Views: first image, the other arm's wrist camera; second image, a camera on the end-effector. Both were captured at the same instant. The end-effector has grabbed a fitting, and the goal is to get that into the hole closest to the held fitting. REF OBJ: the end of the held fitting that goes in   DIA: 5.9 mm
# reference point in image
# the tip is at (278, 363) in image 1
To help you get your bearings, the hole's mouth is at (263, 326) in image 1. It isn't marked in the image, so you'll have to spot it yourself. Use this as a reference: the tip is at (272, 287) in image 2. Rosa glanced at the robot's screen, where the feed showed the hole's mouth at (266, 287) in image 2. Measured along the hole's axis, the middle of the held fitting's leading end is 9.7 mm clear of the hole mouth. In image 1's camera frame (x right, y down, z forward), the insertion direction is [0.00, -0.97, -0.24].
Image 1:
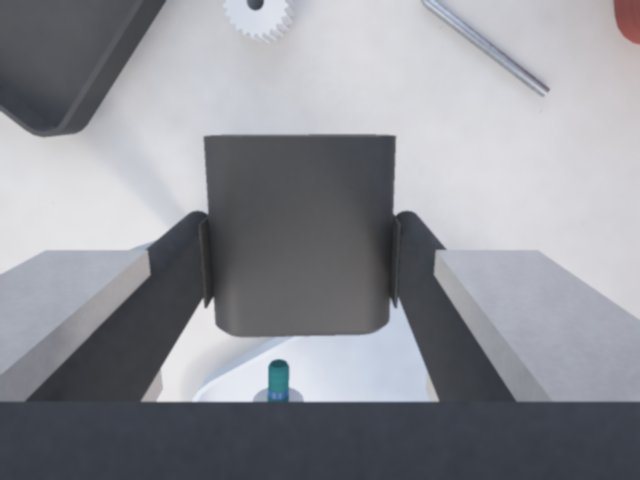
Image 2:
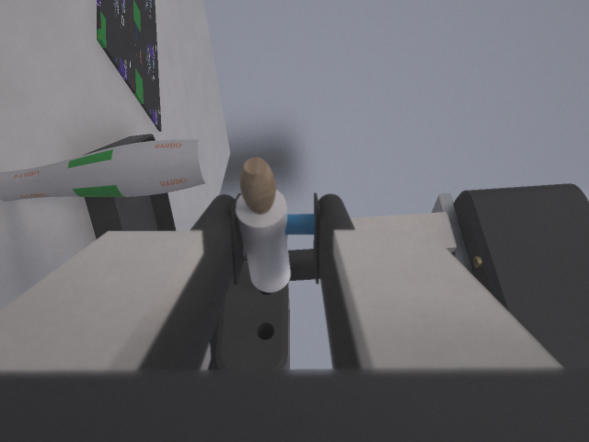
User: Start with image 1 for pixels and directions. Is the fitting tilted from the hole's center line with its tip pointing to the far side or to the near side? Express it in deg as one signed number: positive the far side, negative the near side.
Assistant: -1

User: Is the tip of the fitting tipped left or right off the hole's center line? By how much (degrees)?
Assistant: 2° right

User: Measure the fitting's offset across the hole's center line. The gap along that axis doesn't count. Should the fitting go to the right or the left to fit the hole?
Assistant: It should go to the left.

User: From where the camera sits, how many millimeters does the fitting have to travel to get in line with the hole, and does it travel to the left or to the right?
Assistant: 3.9 mm, to the left

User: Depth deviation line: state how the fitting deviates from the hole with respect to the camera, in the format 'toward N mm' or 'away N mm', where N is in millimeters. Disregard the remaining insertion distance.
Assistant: toward 3.1 mm
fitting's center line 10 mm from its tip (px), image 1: (278, 395)
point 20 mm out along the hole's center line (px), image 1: (265, 391)
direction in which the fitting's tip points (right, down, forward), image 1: [0.03, -0.97, -0.25]
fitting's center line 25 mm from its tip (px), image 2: (267, 255)
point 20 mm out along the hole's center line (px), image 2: (263, 265)
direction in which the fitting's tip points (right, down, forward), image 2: [0.01, 0.56, 0.83]
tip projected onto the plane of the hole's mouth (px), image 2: (273, 296)
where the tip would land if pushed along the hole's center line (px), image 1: (277, 330)
